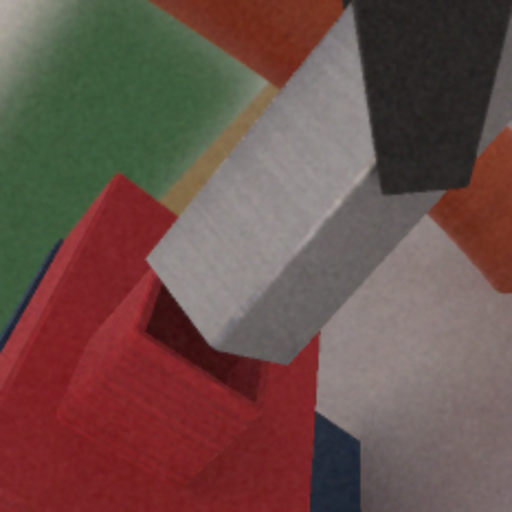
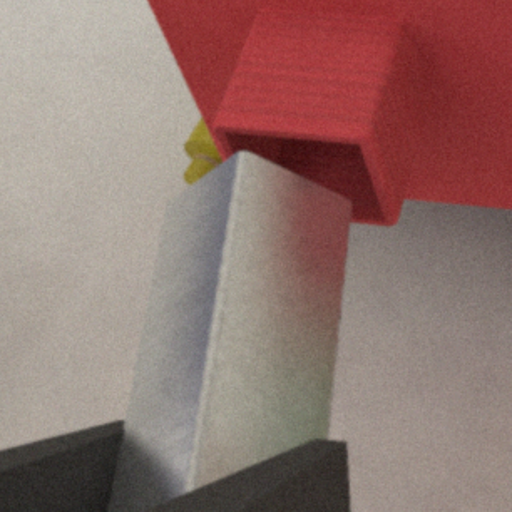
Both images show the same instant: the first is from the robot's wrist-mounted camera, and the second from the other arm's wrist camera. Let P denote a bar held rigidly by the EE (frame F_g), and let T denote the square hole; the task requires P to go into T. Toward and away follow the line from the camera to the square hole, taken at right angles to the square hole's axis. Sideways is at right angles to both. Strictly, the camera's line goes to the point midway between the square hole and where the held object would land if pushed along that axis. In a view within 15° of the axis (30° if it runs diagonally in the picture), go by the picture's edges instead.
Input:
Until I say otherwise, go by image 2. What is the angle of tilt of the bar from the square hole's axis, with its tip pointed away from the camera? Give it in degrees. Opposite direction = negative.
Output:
4
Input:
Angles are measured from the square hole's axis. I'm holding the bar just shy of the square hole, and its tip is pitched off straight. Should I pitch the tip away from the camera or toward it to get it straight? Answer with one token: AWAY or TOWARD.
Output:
TOWARD
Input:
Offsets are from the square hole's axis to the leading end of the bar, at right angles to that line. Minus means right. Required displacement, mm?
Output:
-5 mm
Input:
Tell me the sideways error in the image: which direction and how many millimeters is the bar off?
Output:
Left, 5 mm
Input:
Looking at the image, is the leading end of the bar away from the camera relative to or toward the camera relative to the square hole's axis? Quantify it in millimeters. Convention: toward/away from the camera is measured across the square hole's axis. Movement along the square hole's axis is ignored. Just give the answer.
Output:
0 mm
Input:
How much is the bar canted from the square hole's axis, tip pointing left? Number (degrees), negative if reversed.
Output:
10
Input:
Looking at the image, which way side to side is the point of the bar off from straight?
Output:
Left
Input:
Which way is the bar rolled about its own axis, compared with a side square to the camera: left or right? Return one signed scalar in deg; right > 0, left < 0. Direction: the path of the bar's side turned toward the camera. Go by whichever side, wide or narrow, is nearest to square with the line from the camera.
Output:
31
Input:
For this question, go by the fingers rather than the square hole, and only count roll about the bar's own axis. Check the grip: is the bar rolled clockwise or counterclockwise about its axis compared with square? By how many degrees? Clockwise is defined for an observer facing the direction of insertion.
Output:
27° counterclockwise
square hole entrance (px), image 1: [211, 332]
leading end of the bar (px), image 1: [220, 313]
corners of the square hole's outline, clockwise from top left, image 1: [168, 264], [266, 333], [255, 404], [145, 331]
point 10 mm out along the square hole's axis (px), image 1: [248, 294]
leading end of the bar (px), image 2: [259, 204]
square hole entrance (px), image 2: [306, 178]
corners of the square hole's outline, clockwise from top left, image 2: [223, 132], [359, 144], [385, 221], [258, 209]
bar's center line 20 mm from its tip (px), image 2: [241, 325]
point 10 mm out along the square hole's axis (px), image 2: [287, 234]
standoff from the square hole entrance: 7 mm
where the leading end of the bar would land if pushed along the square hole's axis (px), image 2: [273, 166]
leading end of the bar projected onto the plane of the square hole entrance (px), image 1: [194, 340]
